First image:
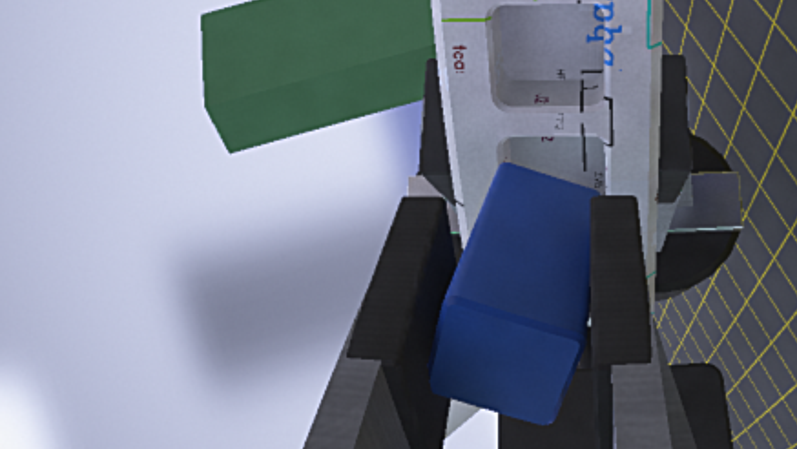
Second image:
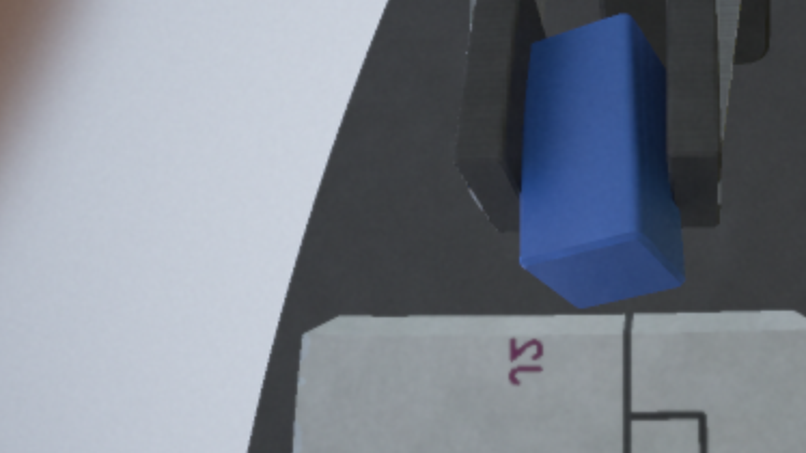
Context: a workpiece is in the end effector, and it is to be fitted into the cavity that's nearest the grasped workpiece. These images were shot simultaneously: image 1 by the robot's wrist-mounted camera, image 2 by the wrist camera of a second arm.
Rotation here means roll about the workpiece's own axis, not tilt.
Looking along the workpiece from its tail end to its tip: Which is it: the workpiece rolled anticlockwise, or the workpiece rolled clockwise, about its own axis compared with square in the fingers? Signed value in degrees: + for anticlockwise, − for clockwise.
-18.5
